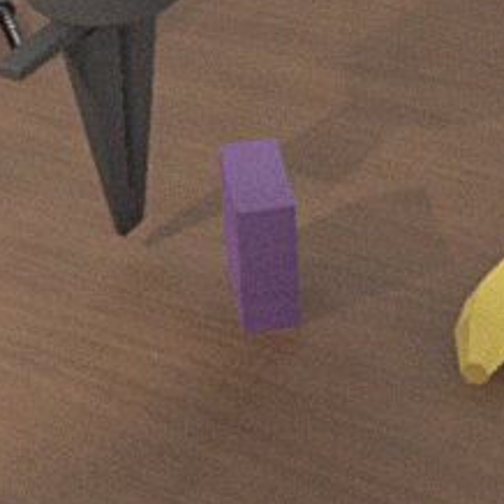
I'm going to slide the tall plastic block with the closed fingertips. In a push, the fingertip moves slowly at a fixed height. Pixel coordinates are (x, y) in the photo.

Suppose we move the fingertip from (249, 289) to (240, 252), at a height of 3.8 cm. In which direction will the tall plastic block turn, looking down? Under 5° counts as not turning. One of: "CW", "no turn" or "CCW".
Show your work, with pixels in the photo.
In the photo, it goes mostly up.
The center of mass is at (259, 236). Projected to the push's height, it's at (258, 221).
The push's line passes left of the center of mass.
Pushing up, left of the center of mass, turns it clockwise.
Answer: CW
